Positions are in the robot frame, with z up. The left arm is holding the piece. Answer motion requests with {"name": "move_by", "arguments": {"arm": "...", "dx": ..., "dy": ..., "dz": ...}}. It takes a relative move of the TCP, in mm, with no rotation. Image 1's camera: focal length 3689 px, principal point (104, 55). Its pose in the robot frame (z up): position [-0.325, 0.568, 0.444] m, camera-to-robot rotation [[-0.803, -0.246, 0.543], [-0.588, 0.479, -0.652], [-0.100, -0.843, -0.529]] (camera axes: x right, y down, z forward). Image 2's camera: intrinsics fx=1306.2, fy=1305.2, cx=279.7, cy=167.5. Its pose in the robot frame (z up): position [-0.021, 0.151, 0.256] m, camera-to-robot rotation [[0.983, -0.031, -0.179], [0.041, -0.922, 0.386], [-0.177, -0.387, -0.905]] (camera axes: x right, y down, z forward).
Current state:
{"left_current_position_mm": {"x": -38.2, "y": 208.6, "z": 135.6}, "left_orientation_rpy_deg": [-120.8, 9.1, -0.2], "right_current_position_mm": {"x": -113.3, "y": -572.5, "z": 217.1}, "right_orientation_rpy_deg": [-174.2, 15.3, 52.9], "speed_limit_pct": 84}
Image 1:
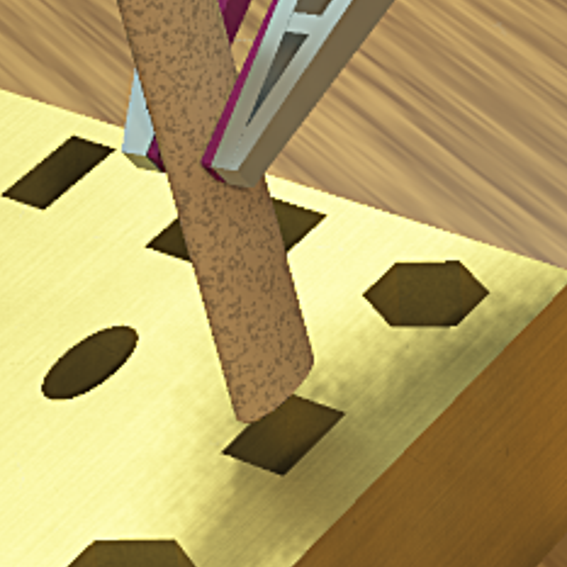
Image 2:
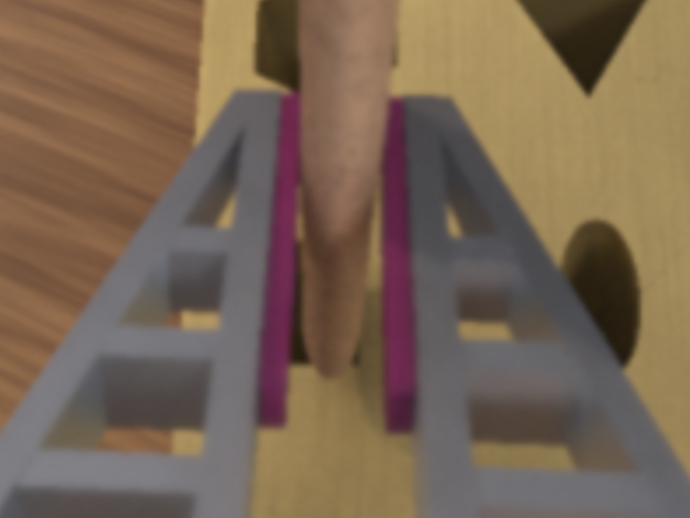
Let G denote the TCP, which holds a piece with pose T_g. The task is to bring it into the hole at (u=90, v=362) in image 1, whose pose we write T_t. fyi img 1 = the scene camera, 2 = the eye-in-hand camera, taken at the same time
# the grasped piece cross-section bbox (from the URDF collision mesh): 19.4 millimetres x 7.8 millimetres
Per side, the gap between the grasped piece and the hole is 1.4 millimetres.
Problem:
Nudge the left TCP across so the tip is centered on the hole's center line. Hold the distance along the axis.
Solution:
{"name": "move_by", "arguments": {"arm": "left", "dx": 34.9, "dy": 3.0, "dz": 0.0}}
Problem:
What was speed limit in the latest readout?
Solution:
84%
